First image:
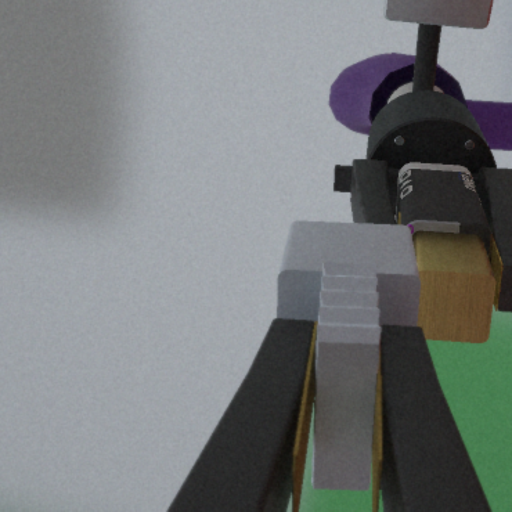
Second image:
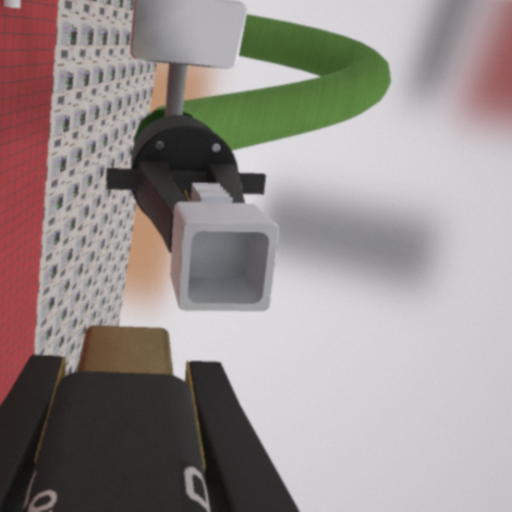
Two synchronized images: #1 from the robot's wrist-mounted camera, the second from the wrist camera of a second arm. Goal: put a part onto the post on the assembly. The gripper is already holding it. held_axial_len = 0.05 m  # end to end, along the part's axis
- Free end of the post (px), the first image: (452, 307)
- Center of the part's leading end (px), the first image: (347, 276)
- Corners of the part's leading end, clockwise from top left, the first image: (289, 219), (411, 224), (403, 329), (287, 325)
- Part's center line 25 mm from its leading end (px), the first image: (346, 334)
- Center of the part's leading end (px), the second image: (227, 268)
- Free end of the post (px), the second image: (126, 363)
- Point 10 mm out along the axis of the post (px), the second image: (127, 344)
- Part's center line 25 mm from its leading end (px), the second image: (213, 242)
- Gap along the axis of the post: 22.9 mm
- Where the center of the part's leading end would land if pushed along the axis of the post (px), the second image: (242, 300)
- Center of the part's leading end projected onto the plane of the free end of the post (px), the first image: (352, 236)
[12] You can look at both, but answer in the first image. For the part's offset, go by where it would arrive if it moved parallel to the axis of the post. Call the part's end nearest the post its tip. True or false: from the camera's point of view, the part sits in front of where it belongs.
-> True
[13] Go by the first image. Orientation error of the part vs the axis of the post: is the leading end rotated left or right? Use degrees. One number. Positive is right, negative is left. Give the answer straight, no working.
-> -3
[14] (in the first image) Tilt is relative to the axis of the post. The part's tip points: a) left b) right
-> a
